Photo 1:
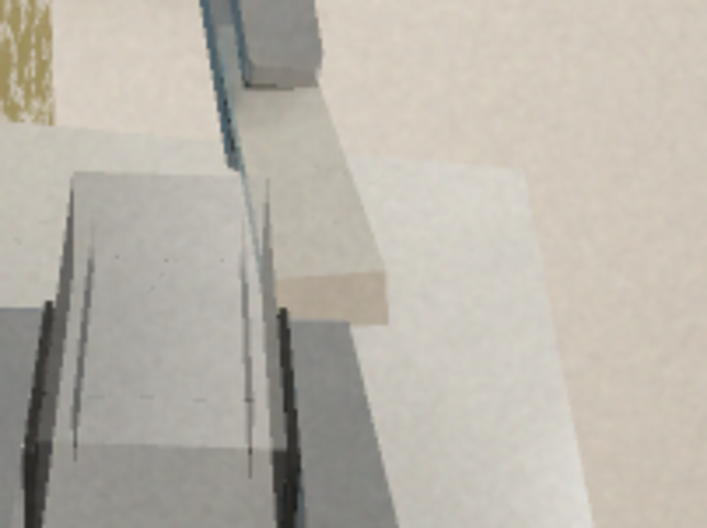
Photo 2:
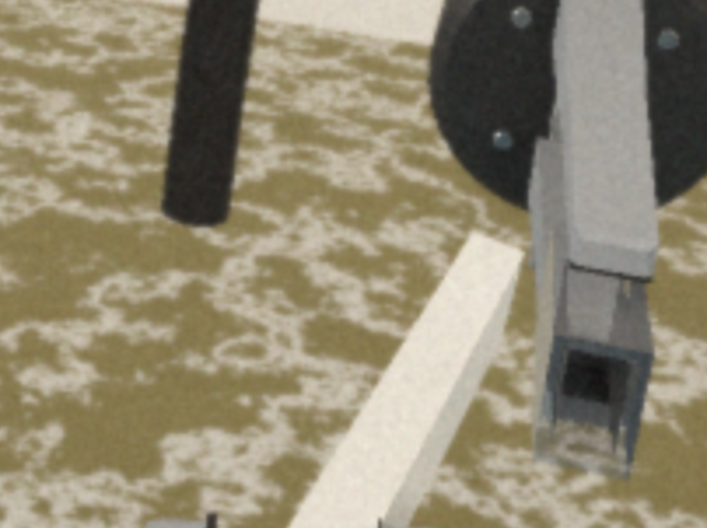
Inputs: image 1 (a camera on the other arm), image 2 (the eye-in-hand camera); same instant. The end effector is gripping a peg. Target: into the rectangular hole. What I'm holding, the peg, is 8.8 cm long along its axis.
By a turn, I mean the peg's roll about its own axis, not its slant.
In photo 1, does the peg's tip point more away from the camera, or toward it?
Toward

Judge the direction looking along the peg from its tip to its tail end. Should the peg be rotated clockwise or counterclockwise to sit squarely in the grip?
Clockwise
